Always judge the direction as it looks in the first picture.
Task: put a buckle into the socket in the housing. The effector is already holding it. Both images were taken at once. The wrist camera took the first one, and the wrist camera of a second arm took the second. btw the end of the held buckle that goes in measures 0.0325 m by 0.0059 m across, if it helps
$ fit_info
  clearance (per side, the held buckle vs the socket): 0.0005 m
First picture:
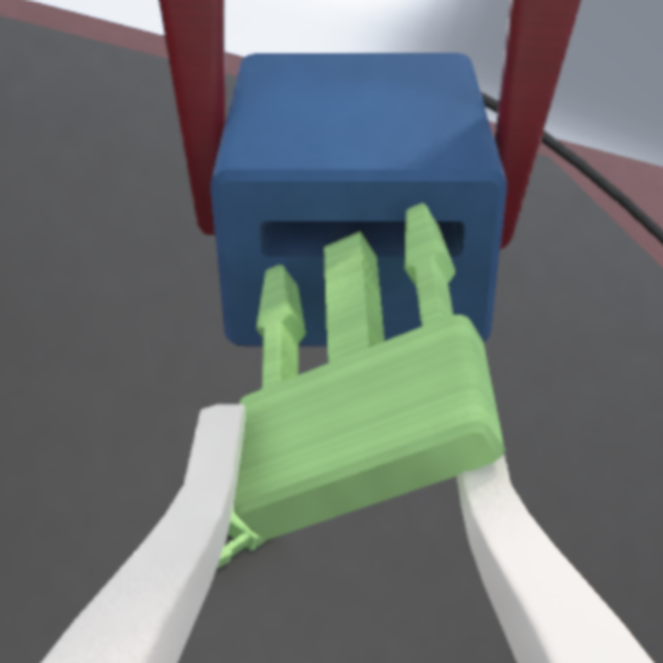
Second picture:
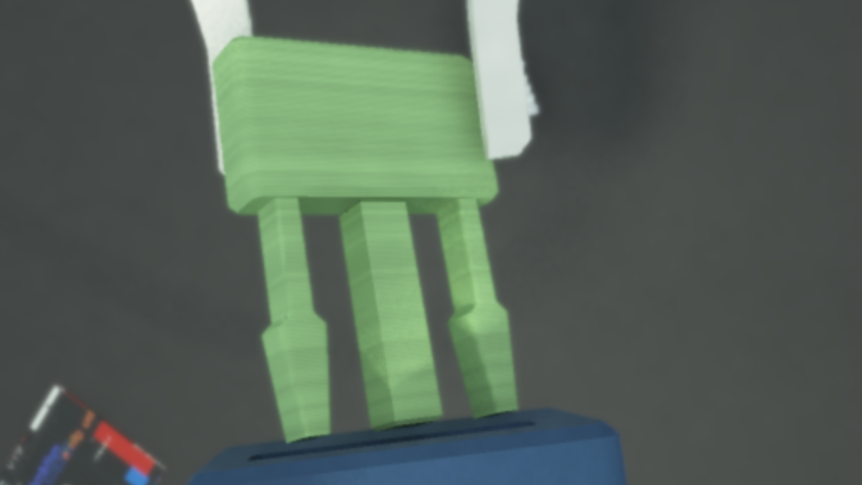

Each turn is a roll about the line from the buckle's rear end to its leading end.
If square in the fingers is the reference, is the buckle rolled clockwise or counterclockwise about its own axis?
Counterclockwise
